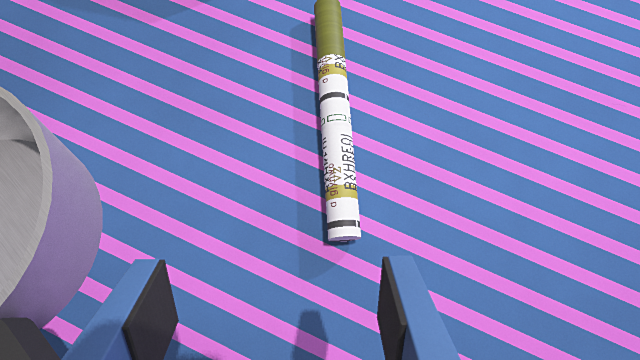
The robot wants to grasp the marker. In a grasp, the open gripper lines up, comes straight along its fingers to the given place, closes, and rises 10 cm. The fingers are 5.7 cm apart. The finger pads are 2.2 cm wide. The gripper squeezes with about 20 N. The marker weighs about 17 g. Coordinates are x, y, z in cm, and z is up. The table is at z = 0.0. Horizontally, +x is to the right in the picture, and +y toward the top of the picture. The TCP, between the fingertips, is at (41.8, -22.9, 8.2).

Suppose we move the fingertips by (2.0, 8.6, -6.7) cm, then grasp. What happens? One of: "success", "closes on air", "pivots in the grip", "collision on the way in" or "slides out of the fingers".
success

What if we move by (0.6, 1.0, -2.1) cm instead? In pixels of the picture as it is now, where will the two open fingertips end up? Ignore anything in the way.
(216, 262) and (385, 260)

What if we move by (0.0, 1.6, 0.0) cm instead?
(179, 232) and (376, 230)

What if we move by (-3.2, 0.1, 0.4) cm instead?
(47, 286) and (263, 283)
